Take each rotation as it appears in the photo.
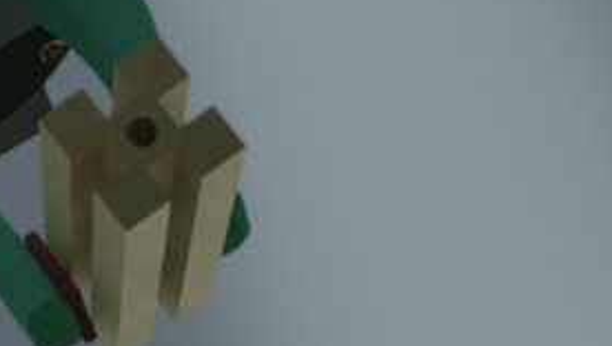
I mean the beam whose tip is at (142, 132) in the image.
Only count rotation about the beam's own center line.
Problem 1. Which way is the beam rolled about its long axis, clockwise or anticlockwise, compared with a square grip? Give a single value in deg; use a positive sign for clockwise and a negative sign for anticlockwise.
-4.9
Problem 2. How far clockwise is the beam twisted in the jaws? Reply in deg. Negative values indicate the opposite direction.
-4.9
